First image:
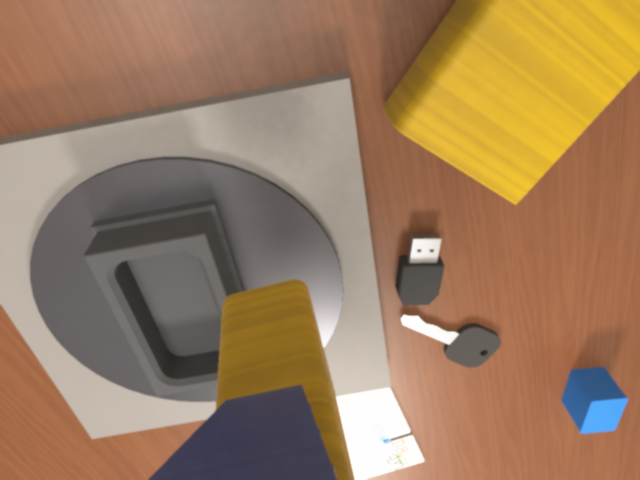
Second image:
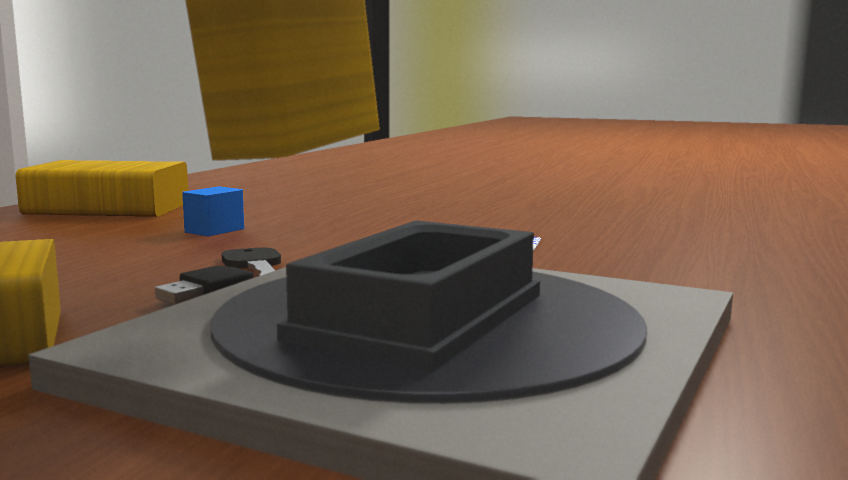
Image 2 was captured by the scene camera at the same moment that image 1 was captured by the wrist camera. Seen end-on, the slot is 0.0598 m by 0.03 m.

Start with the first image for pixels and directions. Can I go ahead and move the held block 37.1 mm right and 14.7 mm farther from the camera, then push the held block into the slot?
Not yet. That move goes the wrong way. Tilt the held block's rear end 3° left and 6° farther from the camera, pivoting on its leading end. Shift the held block 37.1 mm left and 14.7 mm farther from the camera. Then push it straight in.
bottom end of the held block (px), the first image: [284, 358]
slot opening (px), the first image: [178, 324]
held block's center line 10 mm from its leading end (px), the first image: [286, 379]
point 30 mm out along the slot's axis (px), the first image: [162, 388]
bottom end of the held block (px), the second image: [301, 143]
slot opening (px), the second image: [421, 246]
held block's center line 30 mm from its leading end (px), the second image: [287, 39]
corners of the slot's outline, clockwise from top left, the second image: [317, 261], [422, 224], [509, 233], [420, 275]
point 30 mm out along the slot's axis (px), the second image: [422, 139]
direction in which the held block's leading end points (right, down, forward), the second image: [0.10, 0.96, 0.25]
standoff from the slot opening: 27.1 mm
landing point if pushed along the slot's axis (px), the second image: [303, 233]
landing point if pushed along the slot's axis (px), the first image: [283, 303]
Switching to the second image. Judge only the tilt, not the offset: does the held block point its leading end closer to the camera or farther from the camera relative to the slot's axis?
farther
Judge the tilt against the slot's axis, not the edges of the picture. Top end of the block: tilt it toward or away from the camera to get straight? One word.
away
